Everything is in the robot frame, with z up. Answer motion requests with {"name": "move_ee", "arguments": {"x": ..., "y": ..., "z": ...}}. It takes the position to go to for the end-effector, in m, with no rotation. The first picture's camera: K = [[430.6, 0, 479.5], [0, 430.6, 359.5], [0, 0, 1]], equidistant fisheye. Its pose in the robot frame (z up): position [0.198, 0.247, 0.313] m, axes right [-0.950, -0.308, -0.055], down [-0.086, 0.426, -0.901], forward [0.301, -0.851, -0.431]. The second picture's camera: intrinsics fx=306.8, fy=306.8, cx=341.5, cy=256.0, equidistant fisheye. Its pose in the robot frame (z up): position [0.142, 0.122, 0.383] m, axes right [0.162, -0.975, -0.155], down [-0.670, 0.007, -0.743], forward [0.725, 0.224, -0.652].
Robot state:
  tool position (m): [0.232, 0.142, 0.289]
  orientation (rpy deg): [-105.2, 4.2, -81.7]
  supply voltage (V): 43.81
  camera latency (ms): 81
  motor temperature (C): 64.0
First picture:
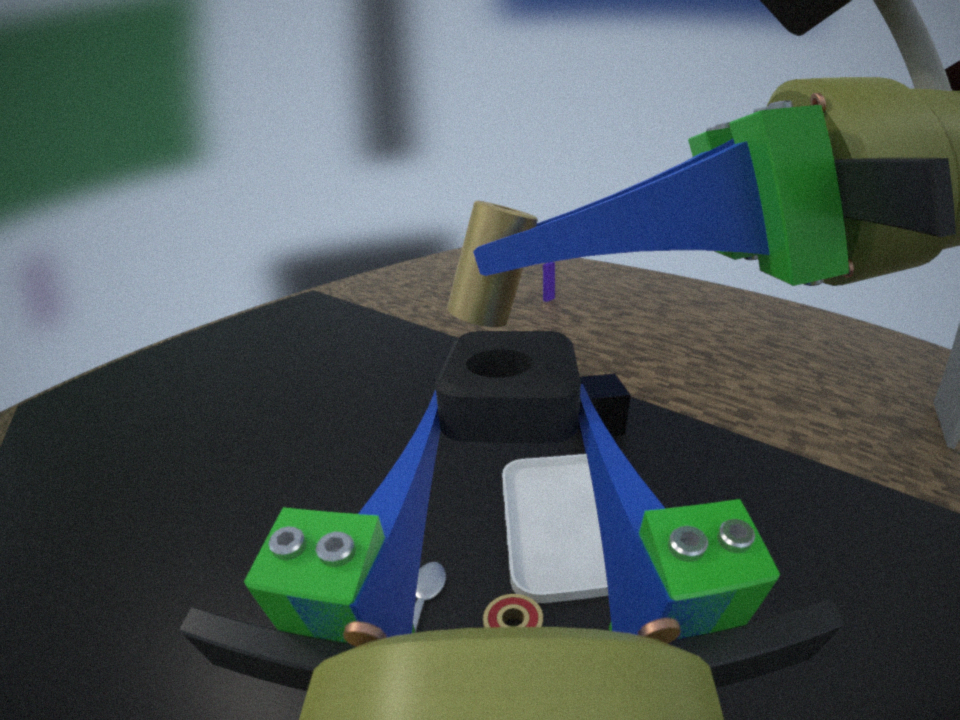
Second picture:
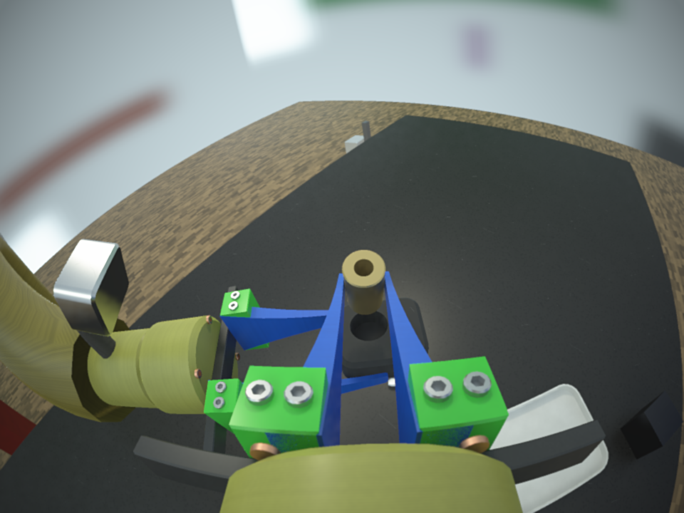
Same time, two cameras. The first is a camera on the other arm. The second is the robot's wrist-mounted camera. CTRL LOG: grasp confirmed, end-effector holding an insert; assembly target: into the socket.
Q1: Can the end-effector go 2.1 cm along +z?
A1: {"name": "move_ee", "arguments": {"x": 0.232, "y": 0.142, "z": 0.310}}
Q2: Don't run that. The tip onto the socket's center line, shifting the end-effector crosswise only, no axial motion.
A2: {"name": "move_ee", "arguments": {"x": 0.227, "y": 0.141, "z": 0.289}}
